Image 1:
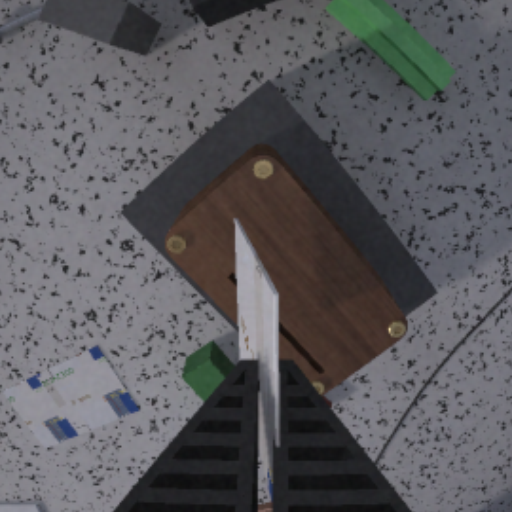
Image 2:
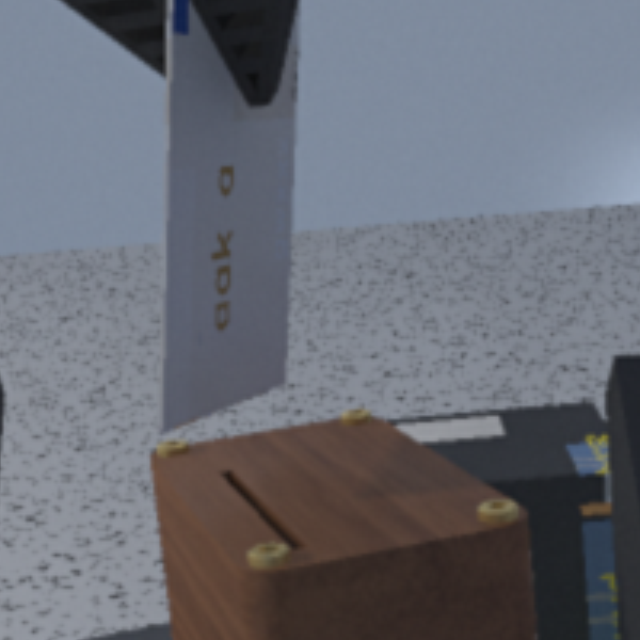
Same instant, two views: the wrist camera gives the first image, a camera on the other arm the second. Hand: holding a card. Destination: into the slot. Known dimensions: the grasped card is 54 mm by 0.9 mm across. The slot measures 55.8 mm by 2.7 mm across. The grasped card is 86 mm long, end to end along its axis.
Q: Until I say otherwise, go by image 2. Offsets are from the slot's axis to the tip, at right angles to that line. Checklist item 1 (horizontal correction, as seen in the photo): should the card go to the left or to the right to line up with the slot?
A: Right
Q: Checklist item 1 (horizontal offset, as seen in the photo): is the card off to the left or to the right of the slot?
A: Left
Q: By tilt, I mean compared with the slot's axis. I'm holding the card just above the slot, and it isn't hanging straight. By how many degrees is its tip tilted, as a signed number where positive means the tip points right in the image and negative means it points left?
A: -8°
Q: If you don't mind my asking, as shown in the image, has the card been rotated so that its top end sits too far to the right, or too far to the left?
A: Its top end sits 8° too far to the right.
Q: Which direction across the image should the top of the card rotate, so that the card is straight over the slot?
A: Left
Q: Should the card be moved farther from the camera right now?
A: No
